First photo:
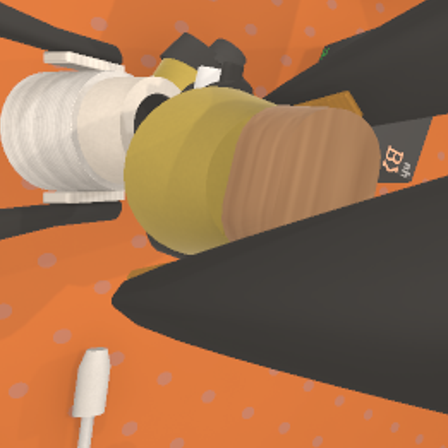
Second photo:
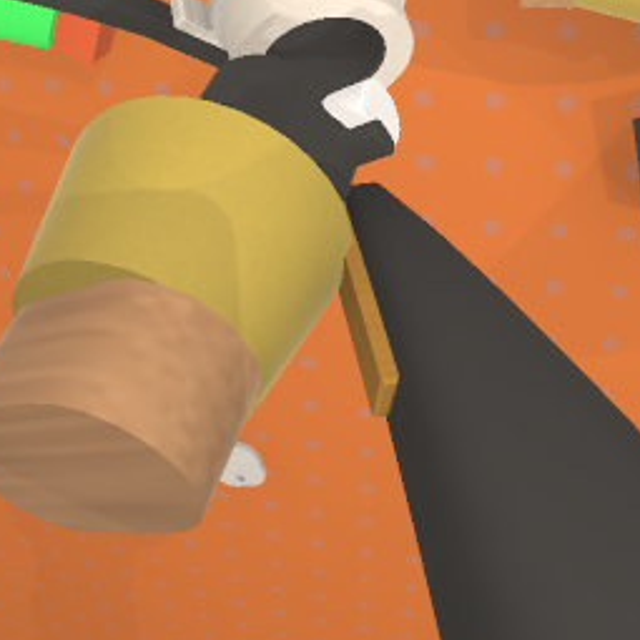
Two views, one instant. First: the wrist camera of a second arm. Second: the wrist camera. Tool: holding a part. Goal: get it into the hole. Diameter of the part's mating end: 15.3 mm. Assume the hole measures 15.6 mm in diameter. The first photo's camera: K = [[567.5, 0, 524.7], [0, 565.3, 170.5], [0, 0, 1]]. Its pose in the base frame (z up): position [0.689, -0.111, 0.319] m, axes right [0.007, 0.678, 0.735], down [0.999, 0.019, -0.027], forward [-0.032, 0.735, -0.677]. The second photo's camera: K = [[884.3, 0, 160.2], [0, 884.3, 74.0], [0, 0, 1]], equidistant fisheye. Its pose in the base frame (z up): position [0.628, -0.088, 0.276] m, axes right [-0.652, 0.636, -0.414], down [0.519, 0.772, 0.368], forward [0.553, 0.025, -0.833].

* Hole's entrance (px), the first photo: [161, 130]
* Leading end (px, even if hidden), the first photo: [165, 162]
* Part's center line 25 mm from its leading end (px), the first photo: [227, 173]
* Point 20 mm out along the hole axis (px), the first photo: [248, 129]
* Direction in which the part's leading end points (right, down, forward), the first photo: [-0.82, -0.09, 0.56]
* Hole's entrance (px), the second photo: [324, 60]
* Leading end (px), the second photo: [267, 103]
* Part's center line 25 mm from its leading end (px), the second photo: [196, 237]
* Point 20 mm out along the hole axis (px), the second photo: [357, 194]
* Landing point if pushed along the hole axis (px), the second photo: [262, 79]
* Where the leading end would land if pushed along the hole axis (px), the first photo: [148, 162]
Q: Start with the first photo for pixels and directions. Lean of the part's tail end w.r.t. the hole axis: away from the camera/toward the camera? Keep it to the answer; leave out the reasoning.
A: Toward
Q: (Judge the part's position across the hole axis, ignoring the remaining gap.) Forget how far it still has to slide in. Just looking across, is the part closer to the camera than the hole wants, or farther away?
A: closer
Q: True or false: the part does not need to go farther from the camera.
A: False
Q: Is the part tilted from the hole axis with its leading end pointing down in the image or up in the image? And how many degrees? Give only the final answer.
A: 4 deg up
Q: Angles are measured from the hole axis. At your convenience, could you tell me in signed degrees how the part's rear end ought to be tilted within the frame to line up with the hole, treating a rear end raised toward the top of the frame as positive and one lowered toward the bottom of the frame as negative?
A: +4°
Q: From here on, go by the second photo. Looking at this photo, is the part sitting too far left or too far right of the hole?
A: It's sitting too far left.
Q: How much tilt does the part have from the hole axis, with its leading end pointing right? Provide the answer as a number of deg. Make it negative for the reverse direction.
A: 22
